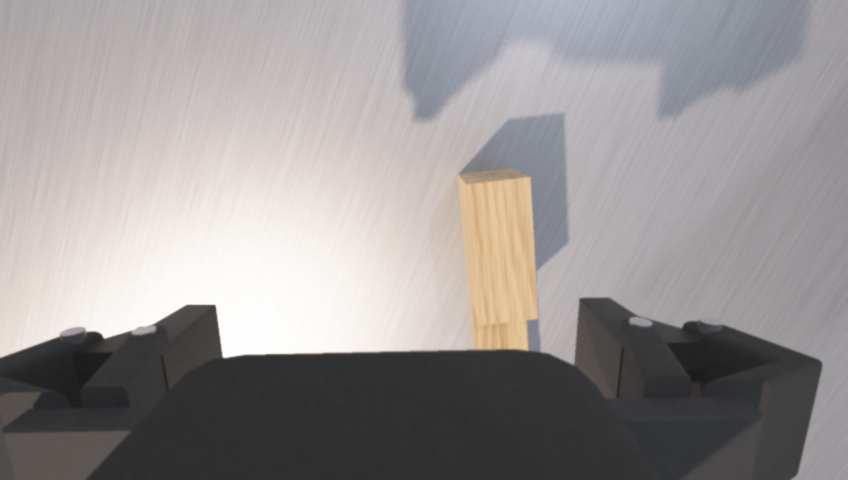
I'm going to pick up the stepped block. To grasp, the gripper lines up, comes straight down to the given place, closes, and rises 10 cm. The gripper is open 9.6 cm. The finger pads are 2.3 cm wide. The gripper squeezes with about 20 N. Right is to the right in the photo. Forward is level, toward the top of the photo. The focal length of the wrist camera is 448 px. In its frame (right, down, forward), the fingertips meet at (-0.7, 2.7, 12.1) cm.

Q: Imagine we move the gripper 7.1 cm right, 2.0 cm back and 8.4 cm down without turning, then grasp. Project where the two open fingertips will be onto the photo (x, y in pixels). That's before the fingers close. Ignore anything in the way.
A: (457, 296) and (662, 293)

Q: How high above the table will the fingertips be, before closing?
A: 2.1 cm

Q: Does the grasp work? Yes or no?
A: Yes

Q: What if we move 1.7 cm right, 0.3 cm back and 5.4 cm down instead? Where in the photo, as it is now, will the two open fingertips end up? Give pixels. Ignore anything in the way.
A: (325, 283) and (571, 279)

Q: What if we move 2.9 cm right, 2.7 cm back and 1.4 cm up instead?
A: (325, 467) and (700, 460)

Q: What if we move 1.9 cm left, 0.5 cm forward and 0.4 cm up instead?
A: (140, 334) and (512, 327)

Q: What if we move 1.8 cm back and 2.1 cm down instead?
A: (254, 364) and (549, 359)

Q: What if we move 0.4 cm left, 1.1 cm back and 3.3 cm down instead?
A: (254, 328) and (529, 323)

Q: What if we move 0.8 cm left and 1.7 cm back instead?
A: (201, 397) and (544, 391)
